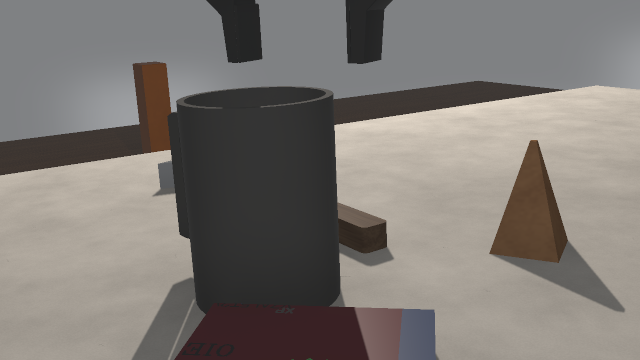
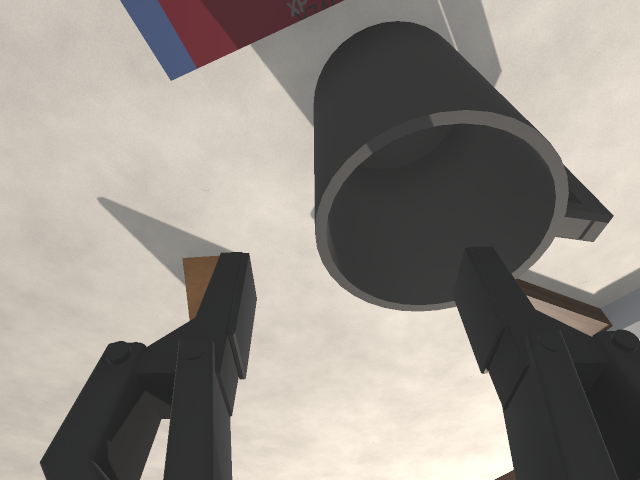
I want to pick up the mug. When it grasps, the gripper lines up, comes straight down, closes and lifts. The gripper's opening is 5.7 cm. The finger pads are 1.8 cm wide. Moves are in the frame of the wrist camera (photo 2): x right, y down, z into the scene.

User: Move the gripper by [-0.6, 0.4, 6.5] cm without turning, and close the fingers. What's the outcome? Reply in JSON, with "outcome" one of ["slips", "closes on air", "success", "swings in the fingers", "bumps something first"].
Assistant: {"outcome": "bumps something first"}

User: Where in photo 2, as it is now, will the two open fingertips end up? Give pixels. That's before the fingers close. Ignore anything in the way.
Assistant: [263, 271] and [393, 268]
